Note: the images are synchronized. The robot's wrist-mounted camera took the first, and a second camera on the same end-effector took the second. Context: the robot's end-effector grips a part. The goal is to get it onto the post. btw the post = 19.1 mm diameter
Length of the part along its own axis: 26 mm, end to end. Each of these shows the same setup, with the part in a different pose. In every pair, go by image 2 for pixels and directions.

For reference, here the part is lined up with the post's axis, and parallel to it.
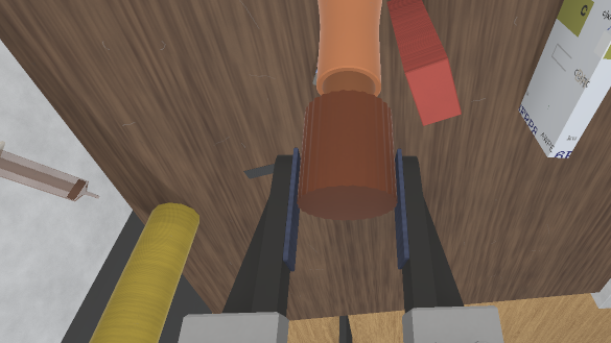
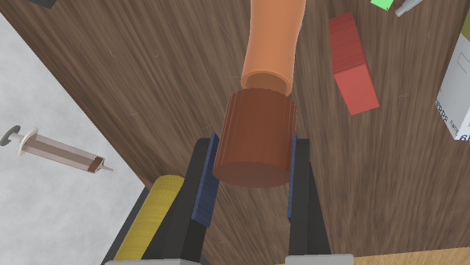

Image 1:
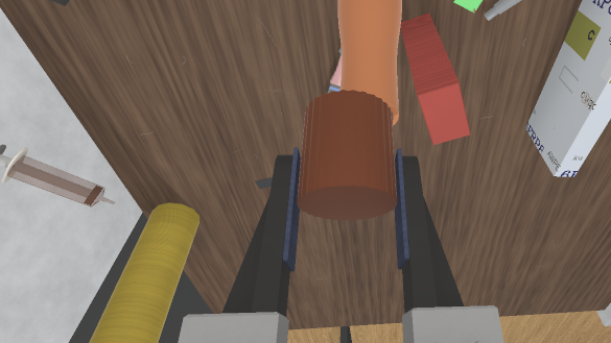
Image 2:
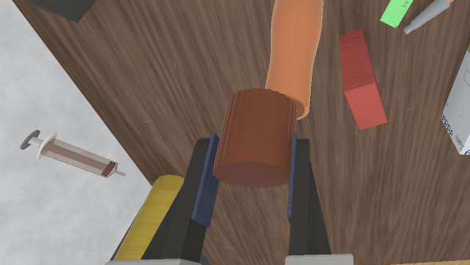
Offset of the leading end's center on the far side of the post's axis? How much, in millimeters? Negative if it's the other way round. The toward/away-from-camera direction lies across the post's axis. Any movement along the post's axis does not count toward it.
-8.8
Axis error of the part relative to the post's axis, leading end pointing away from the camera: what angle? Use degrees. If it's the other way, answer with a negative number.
-1
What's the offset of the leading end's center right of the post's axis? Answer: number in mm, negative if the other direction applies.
-8.2
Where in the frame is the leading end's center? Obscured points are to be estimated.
(263, 108)
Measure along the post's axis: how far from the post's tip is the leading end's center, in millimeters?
7.4 mm

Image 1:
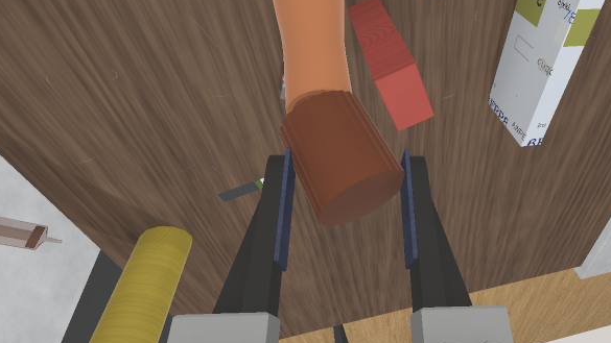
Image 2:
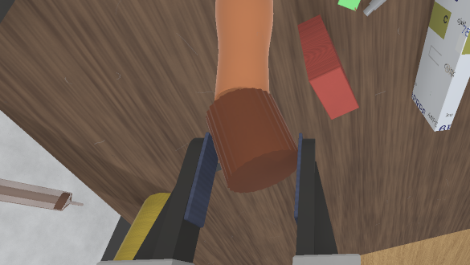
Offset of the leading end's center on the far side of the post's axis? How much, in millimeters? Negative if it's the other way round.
-0.2
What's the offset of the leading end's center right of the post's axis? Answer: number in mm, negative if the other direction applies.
-0.1
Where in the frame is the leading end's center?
(242, 112)
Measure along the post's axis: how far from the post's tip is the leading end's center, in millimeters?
4.0 mm

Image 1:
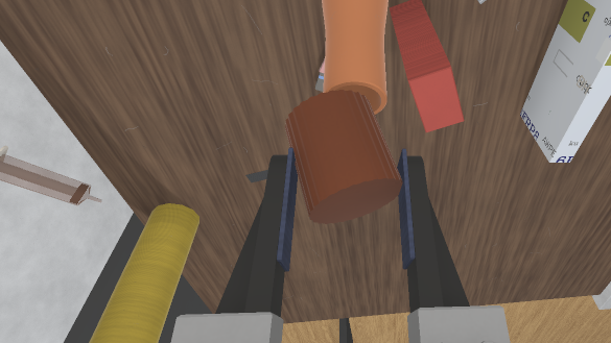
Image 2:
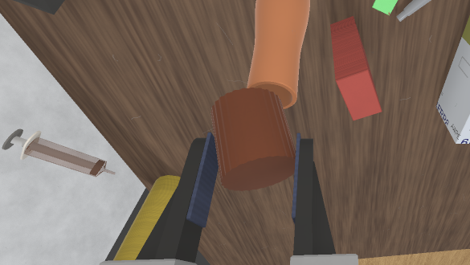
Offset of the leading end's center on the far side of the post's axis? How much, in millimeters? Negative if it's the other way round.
-0.7
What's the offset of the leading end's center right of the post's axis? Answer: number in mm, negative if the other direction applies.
-7.7
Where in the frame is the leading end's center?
(248, 109)
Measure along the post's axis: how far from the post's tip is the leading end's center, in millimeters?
7.8 mm
